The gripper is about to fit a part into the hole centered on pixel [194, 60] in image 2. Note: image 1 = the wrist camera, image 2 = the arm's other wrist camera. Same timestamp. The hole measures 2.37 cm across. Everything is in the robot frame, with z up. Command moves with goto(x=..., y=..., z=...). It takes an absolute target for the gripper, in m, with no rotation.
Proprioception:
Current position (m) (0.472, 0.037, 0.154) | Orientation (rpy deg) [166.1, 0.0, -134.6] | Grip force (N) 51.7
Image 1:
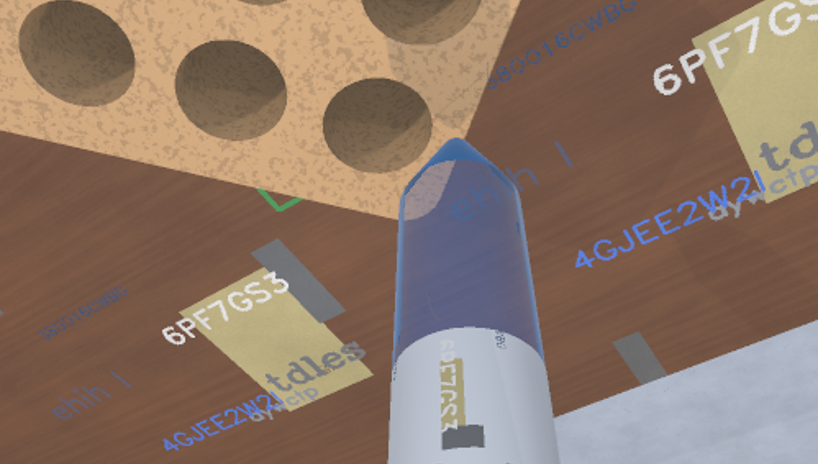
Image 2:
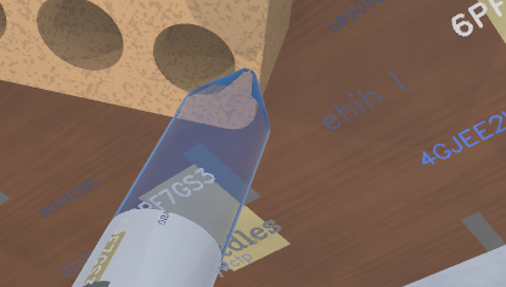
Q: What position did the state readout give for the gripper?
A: (0.472, 0.037, 0.154)
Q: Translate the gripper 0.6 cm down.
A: goto(x=0.472, y=0.037, z=0.148)
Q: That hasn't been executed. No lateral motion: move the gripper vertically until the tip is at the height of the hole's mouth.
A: goto(x=0.472, y=0.037, z=0.148)
